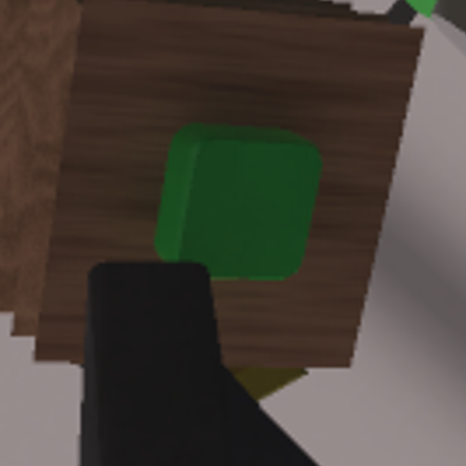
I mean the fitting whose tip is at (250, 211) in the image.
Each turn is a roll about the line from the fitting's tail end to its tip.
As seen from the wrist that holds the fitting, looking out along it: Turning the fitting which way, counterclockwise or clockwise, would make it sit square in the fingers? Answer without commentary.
clockwise
